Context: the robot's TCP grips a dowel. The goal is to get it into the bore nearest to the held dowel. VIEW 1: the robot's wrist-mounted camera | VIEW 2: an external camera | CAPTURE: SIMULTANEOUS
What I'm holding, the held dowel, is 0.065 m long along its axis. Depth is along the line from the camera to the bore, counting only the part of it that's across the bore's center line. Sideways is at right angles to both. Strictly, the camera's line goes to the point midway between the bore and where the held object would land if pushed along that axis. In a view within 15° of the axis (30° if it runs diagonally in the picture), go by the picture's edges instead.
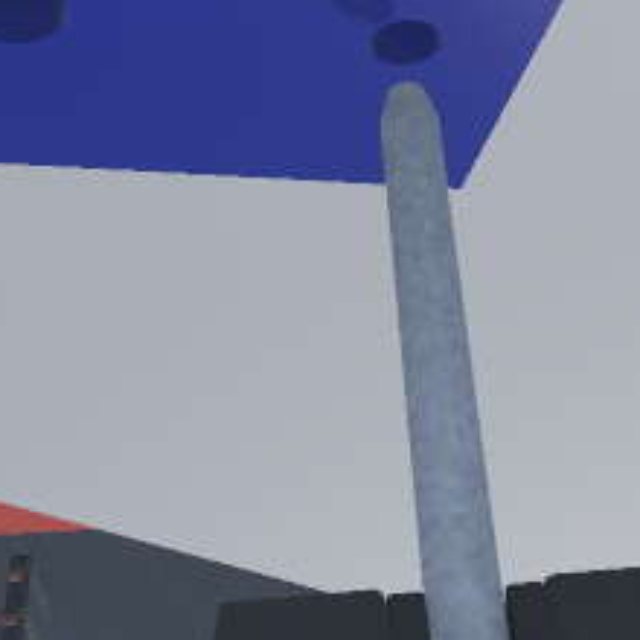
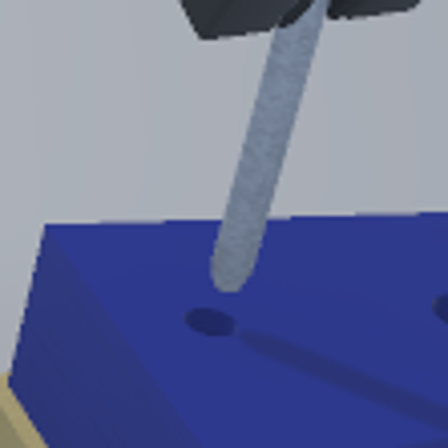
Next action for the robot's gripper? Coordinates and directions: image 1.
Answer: It's lined up and straight, so slide it straight in.
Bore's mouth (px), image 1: [405, 43]
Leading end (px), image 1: [406, 92]
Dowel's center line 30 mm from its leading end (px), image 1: [453, 509]
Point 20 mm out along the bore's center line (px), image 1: [432, 273]
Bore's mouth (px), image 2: [210, 322]
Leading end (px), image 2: [226, 285]
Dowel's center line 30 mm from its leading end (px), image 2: [291, 53]
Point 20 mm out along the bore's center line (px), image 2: [252, 171]
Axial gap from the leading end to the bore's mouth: 0.51 cm
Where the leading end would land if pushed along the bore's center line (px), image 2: [216, 323]
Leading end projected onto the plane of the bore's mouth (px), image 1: [400, 40]
